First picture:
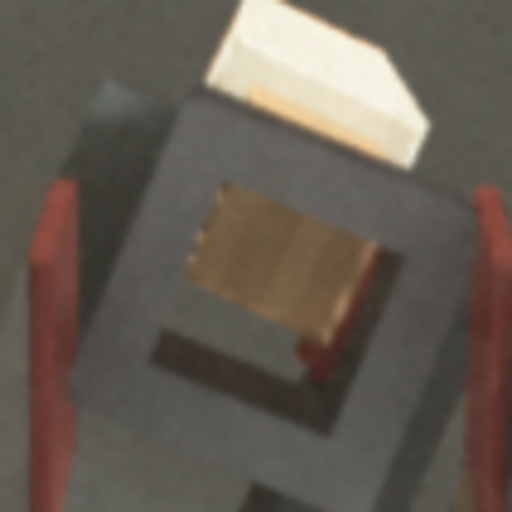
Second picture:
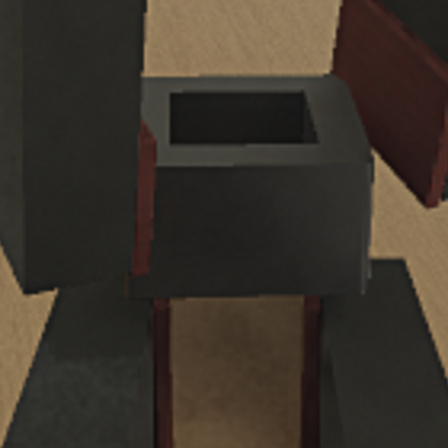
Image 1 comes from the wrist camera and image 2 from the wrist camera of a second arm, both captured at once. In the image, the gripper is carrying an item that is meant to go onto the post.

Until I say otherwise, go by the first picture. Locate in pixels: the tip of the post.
(287, 235)
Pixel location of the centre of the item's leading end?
(274, 275)
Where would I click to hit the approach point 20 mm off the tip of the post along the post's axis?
(288, 283)
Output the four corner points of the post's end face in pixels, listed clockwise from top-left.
(253, 134), (388, 200), (322, 335), (186, 269)
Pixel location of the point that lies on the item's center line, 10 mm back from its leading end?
(276, 298)
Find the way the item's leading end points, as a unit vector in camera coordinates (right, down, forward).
[-0.04, 0.01, 1.00]
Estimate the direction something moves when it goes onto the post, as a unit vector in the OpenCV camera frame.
[-0.02, 0.00, 1.00]
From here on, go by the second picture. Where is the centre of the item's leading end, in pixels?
(239, 241)
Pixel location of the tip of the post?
(236, 244)
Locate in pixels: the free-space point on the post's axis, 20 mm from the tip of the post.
(236, 73)
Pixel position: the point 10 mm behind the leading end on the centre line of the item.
(240, 154)
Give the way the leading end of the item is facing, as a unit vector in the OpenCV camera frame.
[-0.01, 0.92, 0.38]
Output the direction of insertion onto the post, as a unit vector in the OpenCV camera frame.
[0.00, 0.92, 0.40]
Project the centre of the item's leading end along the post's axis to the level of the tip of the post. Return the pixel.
(239, 258)
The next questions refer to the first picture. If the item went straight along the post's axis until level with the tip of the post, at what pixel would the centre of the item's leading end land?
(274, 270)
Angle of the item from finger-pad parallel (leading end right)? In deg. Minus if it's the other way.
-1
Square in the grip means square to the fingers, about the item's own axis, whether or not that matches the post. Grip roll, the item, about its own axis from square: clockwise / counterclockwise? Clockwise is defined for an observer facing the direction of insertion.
clockwise
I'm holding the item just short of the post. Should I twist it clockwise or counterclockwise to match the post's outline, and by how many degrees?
Clockwise, 3 degrees.
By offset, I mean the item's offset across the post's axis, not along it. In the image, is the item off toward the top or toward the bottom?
Bottom
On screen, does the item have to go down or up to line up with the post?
Up
